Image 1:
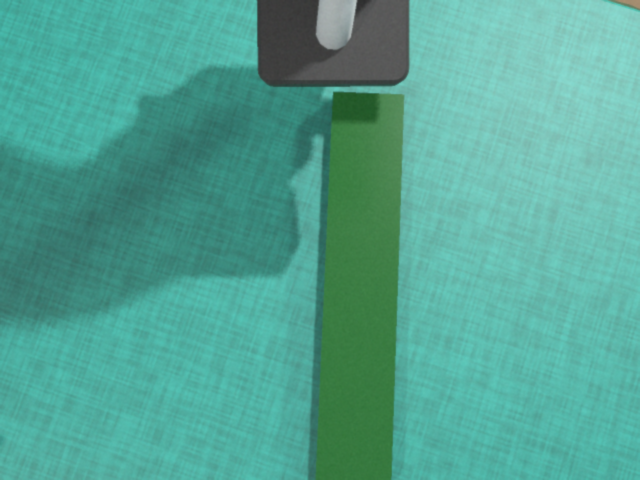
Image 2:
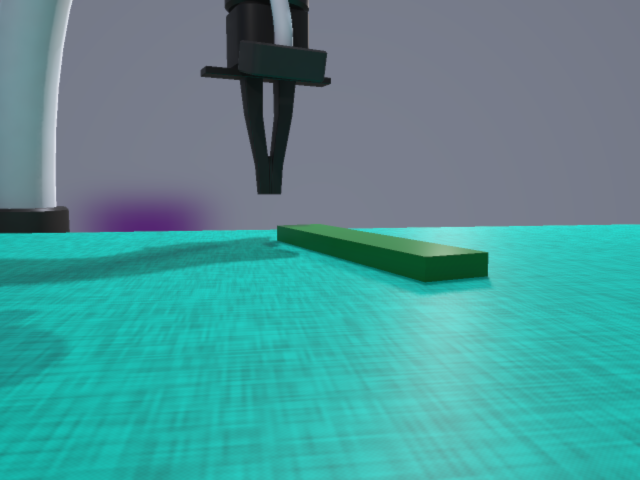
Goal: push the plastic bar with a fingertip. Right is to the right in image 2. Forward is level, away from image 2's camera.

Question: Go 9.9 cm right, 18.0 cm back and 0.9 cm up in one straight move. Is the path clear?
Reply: Yes.
